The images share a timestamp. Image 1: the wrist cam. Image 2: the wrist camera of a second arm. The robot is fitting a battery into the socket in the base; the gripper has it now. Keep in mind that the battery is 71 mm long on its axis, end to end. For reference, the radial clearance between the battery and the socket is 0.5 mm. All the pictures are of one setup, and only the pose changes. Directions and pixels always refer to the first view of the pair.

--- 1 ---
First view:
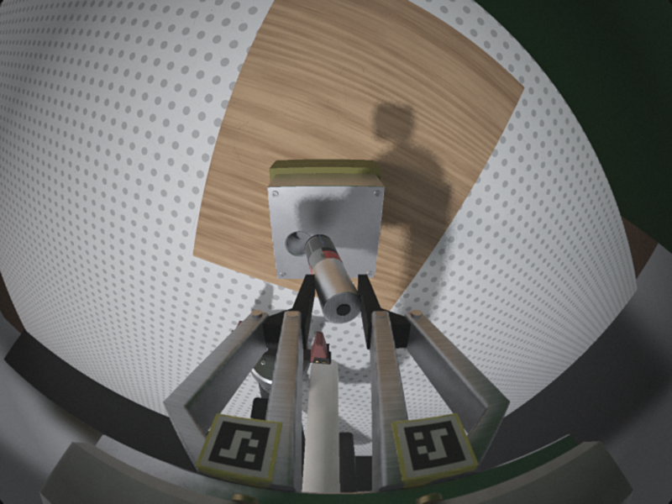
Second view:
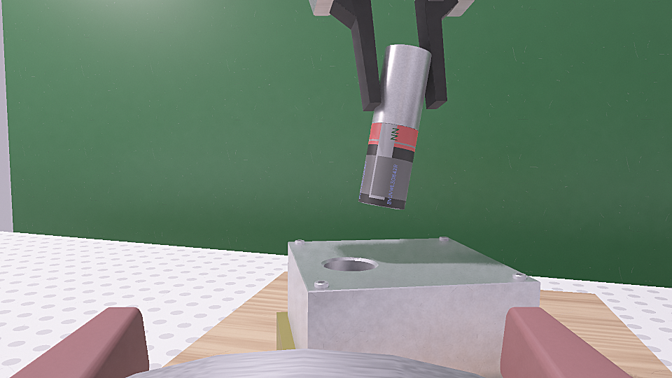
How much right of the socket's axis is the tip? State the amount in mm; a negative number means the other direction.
15.2

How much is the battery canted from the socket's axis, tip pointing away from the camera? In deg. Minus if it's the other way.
4

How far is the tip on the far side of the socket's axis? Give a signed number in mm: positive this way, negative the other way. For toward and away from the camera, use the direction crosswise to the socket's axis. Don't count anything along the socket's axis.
-12.1

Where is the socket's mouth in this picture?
[299, 244]

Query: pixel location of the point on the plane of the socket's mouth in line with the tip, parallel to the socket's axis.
[318, 232]

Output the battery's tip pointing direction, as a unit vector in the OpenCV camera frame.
[-0.23, -0.46, 0.86]

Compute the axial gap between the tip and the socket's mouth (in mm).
23.3

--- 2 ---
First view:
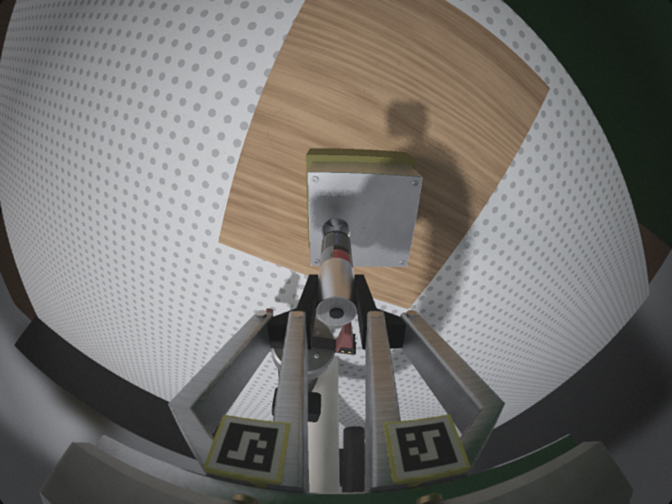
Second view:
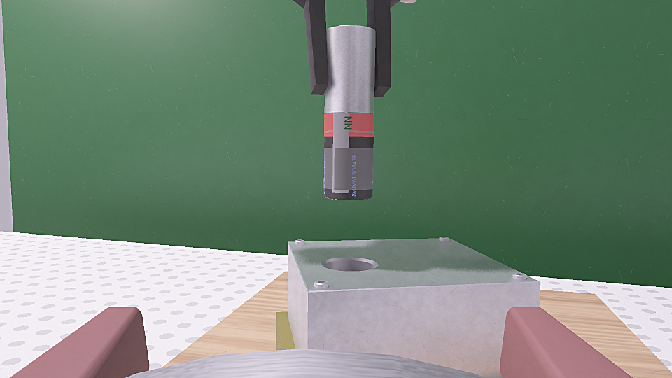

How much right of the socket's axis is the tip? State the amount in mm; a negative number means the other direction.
0.1

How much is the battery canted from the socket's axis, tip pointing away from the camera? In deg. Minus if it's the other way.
1

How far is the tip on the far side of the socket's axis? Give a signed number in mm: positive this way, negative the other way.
-4.8

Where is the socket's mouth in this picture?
[336, 231]

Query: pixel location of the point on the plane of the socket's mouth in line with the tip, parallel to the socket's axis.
[336, 225]

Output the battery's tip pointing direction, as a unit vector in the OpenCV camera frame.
[0.00, -0.53, 0.85]

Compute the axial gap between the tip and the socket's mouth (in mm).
27.8

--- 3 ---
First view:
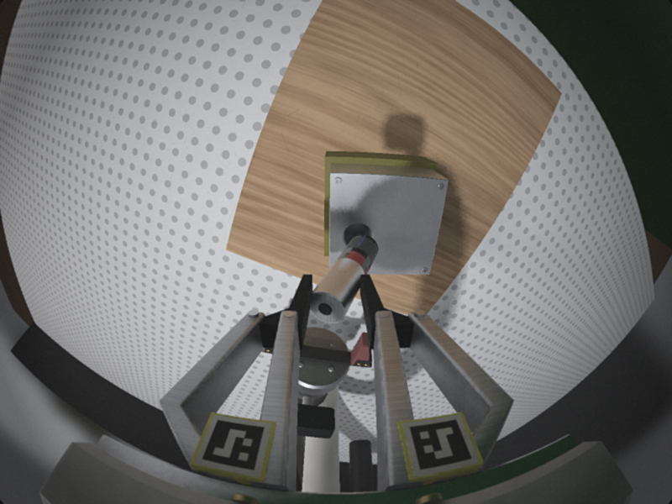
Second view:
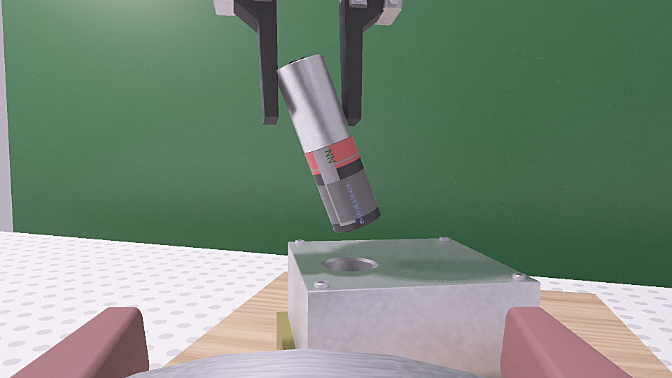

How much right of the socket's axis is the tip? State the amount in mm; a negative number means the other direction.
3.1

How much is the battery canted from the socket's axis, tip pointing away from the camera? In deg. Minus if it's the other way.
5

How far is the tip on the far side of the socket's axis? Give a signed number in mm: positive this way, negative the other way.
0.7

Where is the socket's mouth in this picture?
[358, 236]

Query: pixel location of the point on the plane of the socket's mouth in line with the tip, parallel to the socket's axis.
[362, 236]

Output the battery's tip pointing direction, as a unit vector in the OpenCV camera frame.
[0.37, -0.46, 0.81]

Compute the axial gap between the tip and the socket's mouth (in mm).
17.6

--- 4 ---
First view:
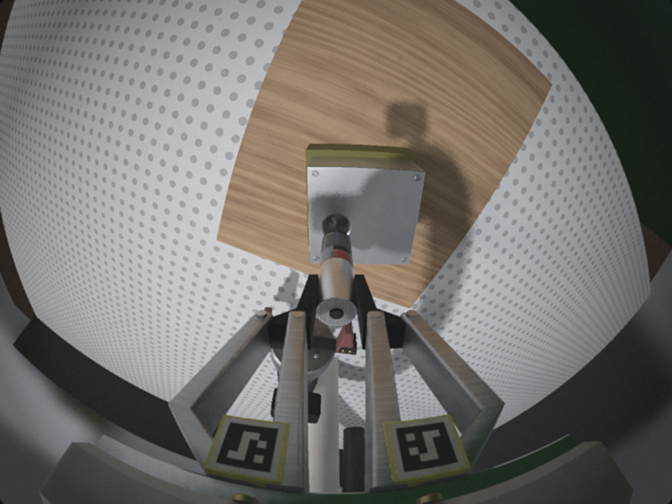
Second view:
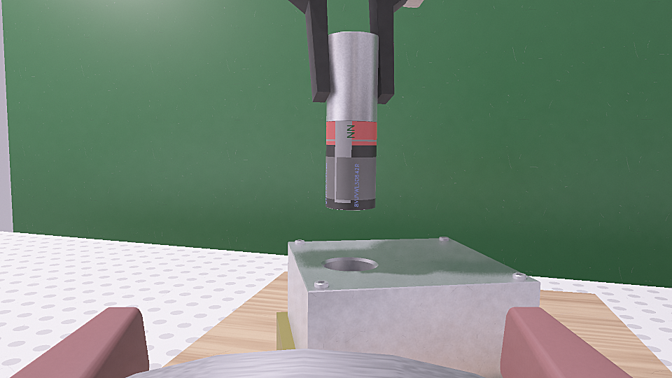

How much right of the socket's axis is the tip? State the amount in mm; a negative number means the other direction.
0.0

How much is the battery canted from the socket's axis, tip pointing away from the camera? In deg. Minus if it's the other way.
0

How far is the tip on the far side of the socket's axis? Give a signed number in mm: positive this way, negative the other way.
0.0

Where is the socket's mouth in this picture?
[336, 227]

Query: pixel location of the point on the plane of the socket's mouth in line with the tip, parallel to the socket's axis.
[336, 227]

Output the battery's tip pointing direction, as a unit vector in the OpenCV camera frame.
[0.00, -0.54, 0.84]

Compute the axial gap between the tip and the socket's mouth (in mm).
24.3

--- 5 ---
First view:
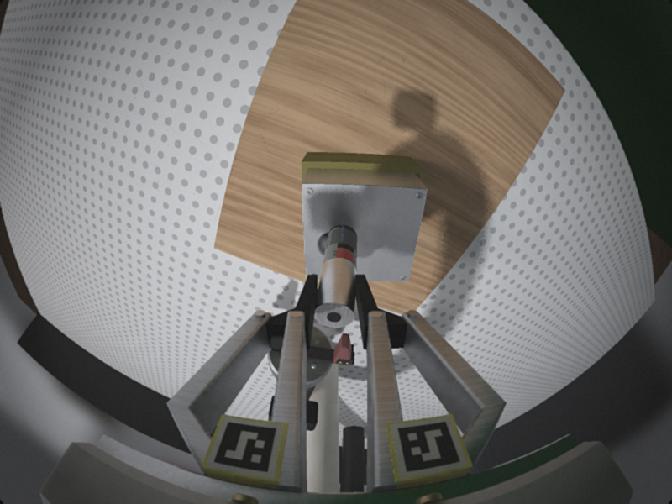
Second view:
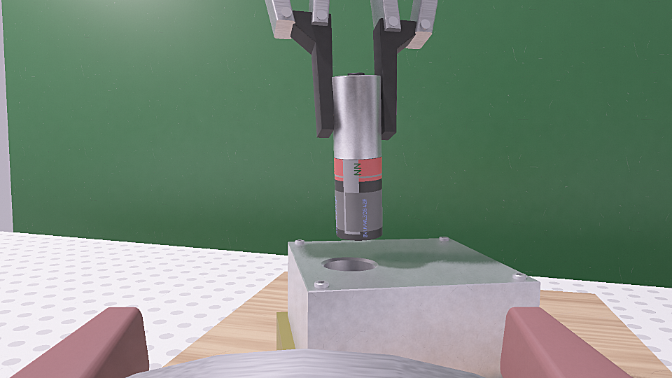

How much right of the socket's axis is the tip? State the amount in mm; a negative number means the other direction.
7.1

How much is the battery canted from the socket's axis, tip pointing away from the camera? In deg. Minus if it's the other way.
-5

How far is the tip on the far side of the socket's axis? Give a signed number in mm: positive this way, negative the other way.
-13.5

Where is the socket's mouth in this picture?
[332, 245]

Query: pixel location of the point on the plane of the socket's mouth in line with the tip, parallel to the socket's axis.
[342, 230]

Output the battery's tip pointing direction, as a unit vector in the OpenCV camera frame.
[0.08, -0.62, 0.78]

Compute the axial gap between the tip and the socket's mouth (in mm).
9.9
